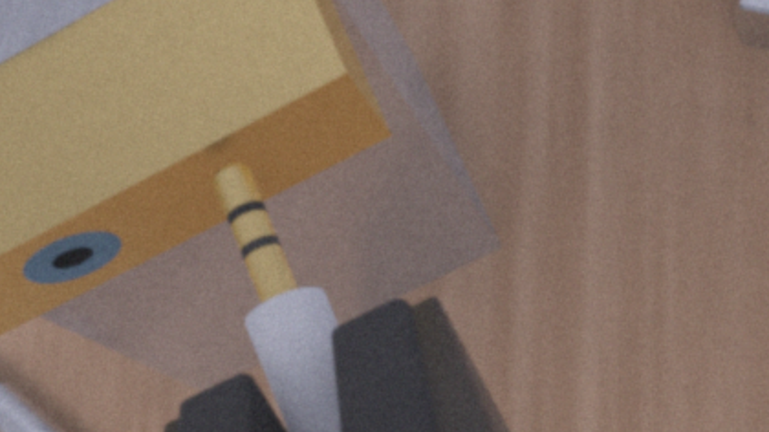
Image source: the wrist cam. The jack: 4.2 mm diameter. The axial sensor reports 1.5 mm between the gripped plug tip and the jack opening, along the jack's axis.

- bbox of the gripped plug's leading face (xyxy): [216, 163, 241, 177]

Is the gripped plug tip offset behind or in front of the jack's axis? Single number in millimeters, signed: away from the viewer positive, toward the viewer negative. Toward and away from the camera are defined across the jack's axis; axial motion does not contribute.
-9.1

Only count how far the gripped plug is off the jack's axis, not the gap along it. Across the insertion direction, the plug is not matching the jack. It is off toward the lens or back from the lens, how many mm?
Toward the lens, 9.1 mm.
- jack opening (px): [72, 257]

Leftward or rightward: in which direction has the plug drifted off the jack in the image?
Rightward
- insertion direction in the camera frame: [-0.35, -0.89, 0.30]
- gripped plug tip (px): [228, 170]
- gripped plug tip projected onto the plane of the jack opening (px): [223, 156]
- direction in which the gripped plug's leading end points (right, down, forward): [-0.35, -0.89, 0.28]
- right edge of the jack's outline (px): [93, 250]
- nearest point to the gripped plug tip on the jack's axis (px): [77, 271]
